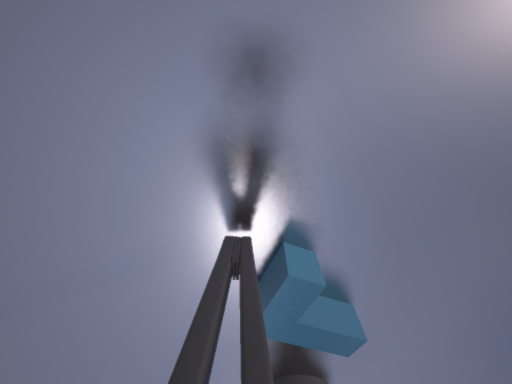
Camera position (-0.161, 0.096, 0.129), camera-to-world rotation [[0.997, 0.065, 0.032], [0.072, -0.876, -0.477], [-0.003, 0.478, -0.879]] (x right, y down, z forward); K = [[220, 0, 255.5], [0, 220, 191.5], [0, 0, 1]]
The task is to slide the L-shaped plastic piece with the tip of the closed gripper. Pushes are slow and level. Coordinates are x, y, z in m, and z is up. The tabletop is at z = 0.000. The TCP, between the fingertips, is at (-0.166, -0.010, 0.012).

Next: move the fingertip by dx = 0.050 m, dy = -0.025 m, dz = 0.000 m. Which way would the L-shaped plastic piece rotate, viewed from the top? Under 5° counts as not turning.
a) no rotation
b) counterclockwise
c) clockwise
c

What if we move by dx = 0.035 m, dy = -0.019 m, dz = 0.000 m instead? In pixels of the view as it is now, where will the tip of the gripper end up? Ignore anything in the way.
(284, 266)
